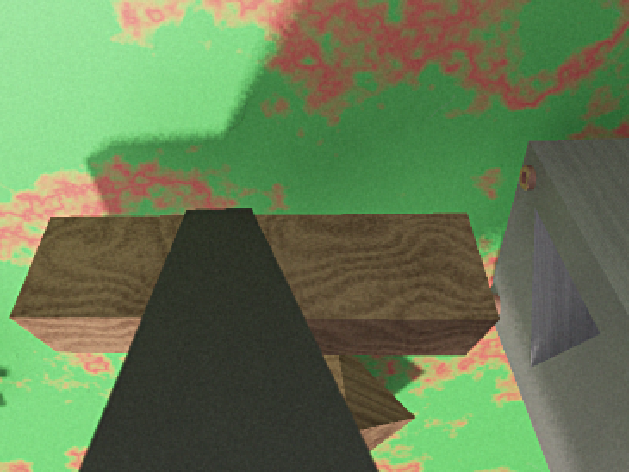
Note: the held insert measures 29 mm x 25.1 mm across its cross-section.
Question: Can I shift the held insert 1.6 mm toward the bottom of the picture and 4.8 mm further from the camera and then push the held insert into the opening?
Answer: Not yet. Tilt the held insert's rear end 4° nearer to the camera, pivoting on its tip. Then make that move, and guide it straight in.
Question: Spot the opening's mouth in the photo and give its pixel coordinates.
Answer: x=552, y=302
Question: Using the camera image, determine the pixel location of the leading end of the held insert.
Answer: x=476, y=295
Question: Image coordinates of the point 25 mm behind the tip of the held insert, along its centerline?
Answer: x=341, y=295
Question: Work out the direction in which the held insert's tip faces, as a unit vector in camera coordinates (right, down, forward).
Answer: [1.00, -0.01, -0.10]
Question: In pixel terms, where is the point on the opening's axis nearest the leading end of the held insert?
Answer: x=469, y=303
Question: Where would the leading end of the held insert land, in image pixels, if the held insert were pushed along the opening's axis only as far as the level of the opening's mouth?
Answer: x=561, y=293
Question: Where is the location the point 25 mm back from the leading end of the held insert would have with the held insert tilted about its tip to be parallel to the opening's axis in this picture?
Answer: x=342, y=298
